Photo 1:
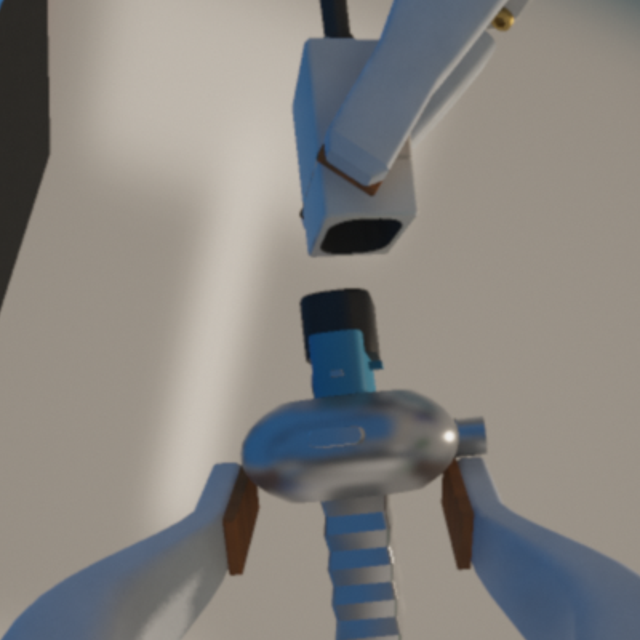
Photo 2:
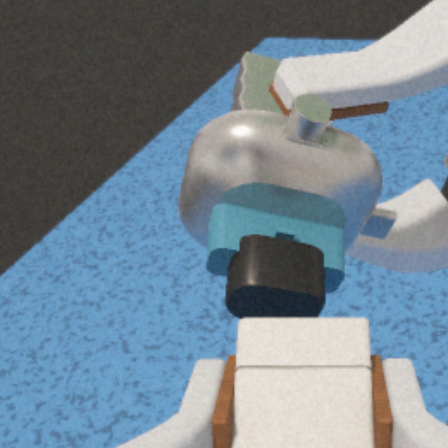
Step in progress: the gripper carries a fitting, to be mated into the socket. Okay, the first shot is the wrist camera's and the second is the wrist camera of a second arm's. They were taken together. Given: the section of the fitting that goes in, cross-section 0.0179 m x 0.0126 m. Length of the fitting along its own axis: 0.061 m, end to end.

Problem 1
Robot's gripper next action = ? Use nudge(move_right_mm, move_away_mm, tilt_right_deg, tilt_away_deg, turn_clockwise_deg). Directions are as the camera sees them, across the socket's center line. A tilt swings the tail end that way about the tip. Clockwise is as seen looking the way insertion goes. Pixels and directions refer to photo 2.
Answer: nudge(5.3, -4.3, 0, 0, 18)
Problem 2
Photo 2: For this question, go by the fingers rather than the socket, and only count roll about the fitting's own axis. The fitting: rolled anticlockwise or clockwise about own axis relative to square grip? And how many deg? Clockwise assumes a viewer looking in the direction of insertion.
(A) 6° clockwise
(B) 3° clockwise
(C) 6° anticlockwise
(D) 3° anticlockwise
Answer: C
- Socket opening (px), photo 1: (359, 237)
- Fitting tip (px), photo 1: (337, 300)
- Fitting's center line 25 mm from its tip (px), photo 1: (353, 438)
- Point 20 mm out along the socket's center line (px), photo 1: (372, 352)
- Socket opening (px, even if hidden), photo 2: (304, 341)
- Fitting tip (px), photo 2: (275, 307)
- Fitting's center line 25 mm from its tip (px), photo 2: (278, 201)
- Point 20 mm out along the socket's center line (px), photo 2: (305, 247)
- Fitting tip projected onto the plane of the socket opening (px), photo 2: (273, 352)
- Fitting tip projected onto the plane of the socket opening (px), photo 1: (332, 248)
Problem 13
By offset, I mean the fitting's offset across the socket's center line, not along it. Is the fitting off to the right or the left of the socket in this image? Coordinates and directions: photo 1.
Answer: The left
